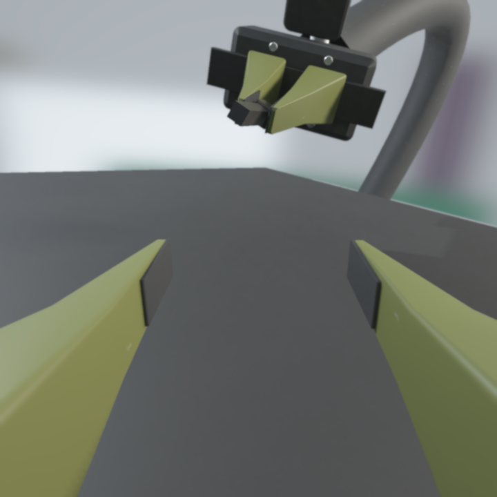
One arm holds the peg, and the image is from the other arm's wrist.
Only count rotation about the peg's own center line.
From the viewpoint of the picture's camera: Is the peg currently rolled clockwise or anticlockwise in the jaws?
clockwise

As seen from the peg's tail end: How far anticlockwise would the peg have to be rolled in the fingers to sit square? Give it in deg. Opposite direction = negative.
-18

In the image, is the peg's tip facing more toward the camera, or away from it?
toward

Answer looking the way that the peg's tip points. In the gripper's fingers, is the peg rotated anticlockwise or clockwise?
anticlockwise

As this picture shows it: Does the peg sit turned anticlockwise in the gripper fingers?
no
